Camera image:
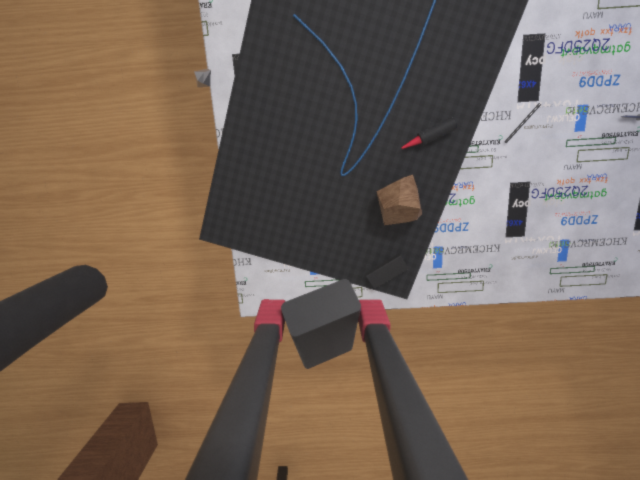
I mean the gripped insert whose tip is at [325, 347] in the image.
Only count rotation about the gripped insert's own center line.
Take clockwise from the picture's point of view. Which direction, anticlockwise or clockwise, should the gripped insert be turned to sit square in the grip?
Clockwise
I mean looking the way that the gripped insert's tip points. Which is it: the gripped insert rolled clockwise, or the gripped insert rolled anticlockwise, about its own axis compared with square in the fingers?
Anticlockwise
